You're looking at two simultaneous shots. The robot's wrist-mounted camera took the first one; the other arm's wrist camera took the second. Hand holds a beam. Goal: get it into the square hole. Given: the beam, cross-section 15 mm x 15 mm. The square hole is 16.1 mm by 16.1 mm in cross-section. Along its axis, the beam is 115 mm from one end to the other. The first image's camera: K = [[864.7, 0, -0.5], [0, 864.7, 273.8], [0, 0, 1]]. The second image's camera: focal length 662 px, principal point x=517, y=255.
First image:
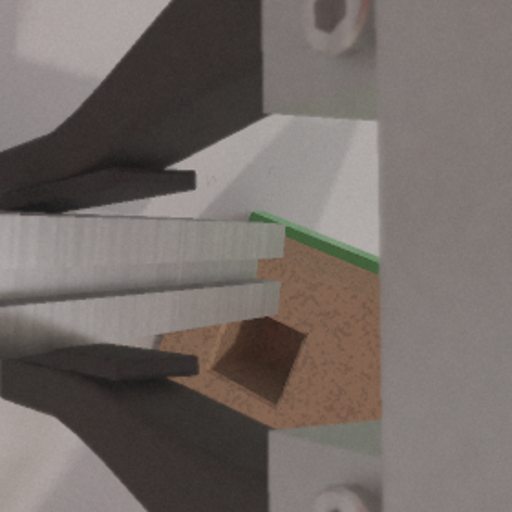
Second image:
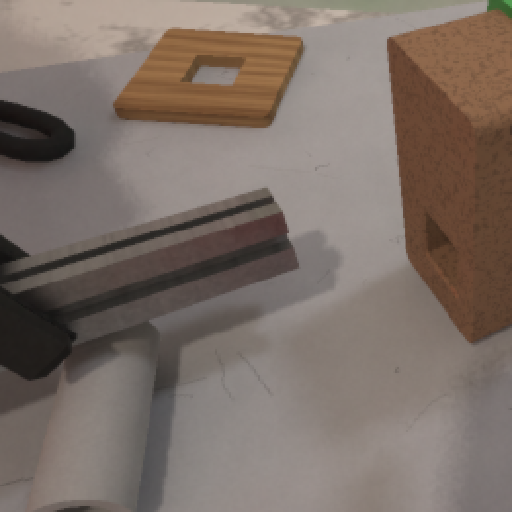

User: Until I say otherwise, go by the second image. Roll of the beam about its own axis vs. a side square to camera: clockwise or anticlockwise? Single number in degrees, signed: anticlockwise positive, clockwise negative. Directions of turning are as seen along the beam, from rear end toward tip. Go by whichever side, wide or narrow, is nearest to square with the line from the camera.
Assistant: -26.7
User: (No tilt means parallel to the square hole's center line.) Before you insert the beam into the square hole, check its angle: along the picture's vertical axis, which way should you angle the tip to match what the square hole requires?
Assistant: Up
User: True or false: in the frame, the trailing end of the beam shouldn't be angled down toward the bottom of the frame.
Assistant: False
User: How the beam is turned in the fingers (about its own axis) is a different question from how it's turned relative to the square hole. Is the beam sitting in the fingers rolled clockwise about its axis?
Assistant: Yes
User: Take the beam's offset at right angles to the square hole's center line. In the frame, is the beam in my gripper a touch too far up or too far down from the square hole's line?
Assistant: up
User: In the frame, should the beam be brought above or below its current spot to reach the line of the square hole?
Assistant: Below
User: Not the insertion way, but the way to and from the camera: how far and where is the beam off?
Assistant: 12.6 mm too far from the camera
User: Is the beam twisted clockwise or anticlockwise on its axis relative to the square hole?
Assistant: Anticlockwise
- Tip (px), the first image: x=239, y=265
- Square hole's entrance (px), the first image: x=254, y=352
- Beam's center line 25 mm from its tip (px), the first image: x=165, y=269
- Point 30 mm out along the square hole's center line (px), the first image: x=177, y=372
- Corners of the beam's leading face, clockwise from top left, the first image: x=202, y=218, x=285, y=224, x=277, y=314, x=195, y=303
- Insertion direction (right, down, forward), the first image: [0.68, -0.05, 0.73]
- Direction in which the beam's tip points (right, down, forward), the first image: [0.65, -0.03, 0.76]
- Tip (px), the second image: x=283, y=227
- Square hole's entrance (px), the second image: x=439, y=252
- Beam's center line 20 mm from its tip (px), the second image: x=194, y=255
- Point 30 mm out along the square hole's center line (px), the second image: x=320, y=303
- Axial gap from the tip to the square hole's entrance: 29.3 mm
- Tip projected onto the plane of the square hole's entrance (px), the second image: x=395, y=185
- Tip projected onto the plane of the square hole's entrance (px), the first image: x=310, y=258
